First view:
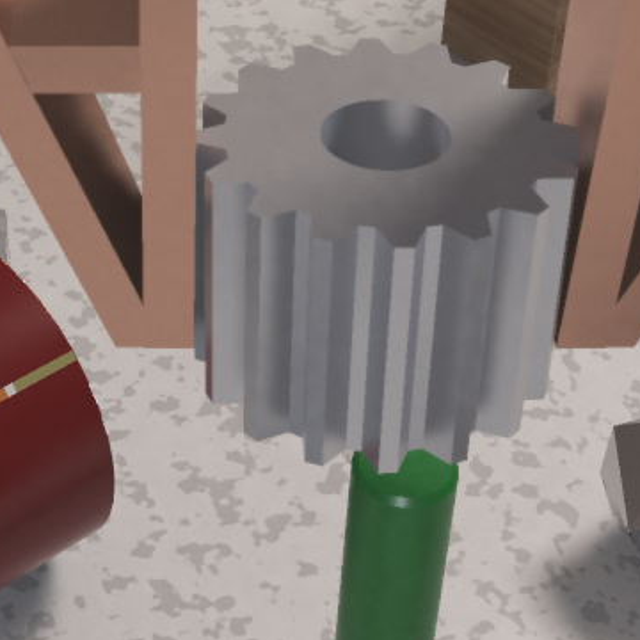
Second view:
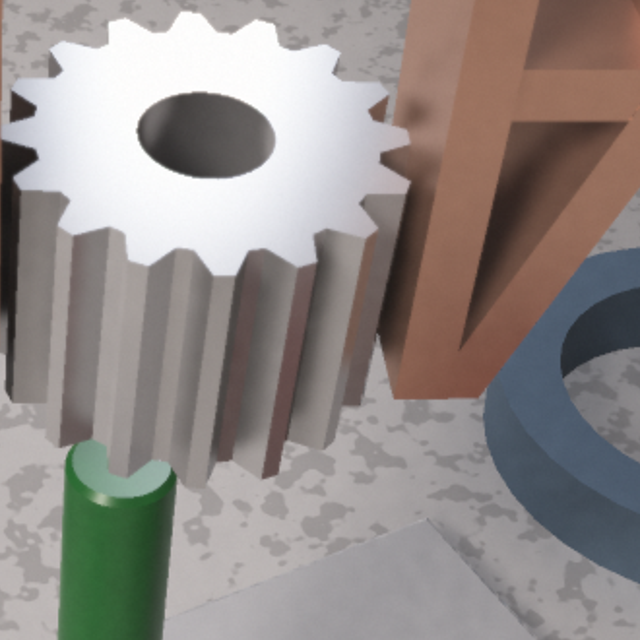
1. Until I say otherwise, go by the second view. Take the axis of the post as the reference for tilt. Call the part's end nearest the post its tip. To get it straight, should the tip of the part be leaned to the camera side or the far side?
Lean it 3.6° to the camera side.
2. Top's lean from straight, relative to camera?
3.6° toward the camera.
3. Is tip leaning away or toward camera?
away
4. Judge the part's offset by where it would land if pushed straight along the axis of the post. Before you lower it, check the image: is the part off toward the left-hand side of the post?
No
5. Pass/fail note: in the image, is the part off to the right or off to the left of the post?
Off to the right
